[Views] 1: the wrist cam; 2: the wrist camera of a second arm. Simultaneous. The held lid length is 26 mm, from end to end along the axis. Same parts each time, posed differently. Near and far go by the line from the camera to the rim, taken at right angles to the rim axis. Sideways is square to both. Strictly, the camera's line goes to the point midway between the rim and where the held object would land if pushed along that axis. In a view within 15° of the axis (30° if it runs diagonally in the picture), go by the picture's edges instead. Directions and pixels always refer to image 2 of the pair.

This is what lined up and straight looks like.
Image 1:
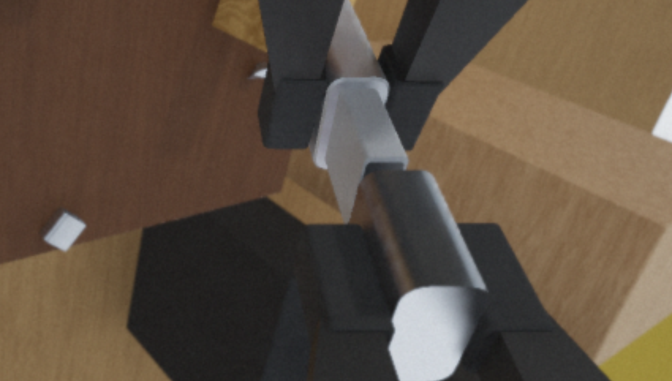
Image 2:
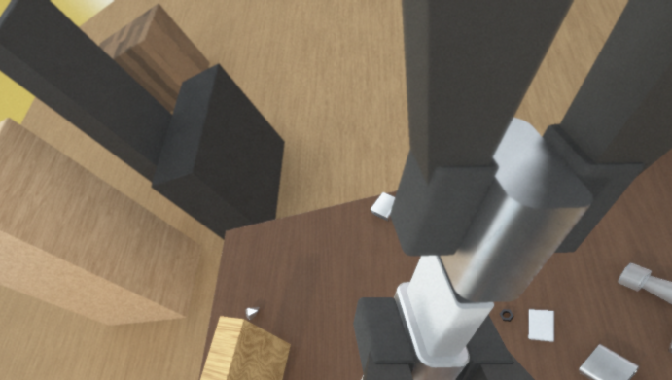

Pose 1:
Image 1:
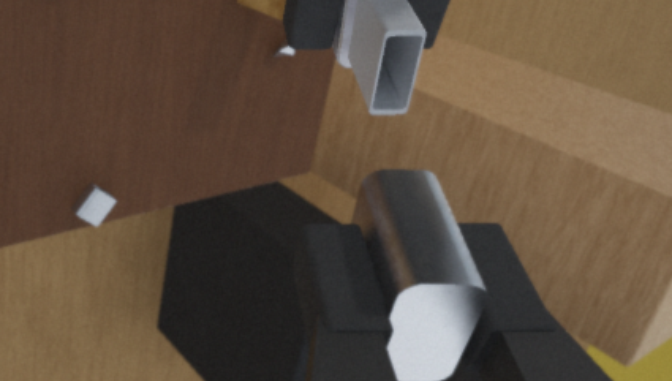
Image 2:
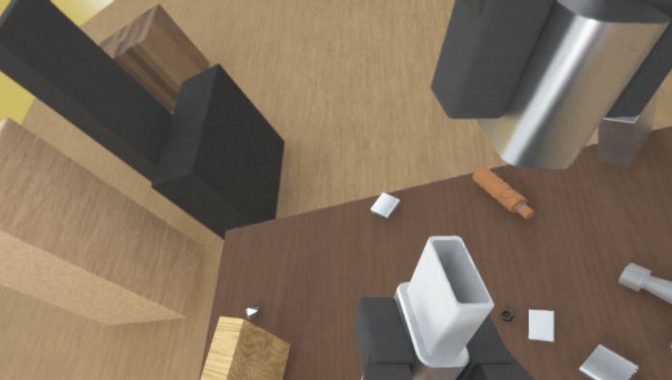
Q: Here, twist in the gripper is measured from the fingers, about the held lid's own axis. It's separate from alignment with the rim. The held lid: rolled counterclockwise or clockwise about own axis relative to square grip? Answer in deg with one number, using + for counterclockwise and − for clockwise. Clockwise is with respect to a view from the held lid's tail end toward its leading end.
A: 0
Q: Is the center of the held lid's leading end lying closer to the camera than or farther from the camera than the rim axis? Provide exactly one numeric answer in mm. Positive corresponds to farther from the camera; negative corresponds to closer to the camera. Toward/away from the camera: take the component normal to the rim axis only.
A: 15.5
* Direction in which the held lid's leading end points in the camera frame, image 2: [-0.02, 0.69, 0.72]

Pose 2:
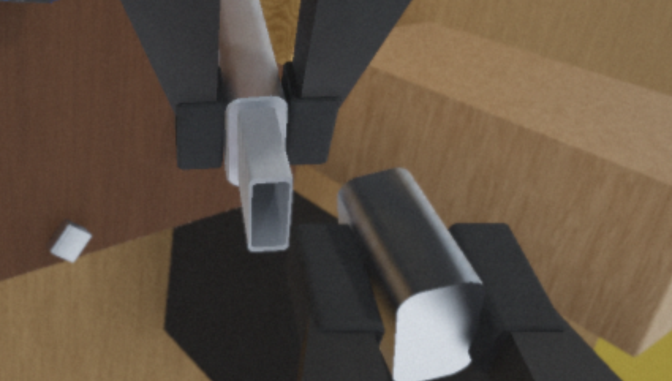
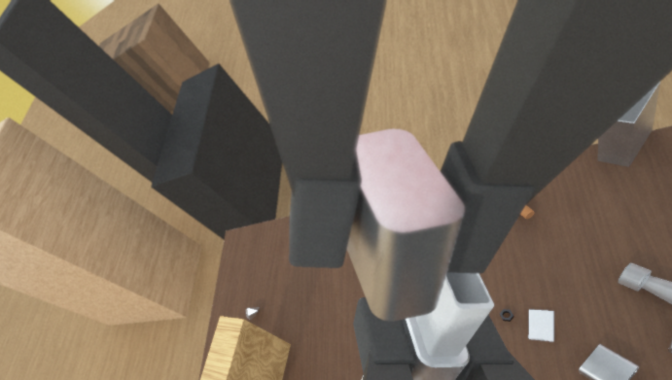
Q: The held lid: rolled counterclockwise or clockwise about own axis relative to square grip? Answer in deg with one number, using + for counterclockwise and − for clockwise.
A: 11
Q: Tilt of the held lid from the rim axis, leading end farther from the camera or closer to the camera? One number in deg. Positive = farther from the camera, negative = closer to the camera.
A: 4
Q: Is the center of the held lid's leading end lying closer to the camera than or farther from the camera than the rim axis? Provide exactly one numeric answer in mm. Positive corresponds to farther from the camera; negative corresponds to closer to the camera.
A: -12.7
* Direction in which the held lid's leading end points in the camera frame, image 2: [0.14, 0.68, 0.72]
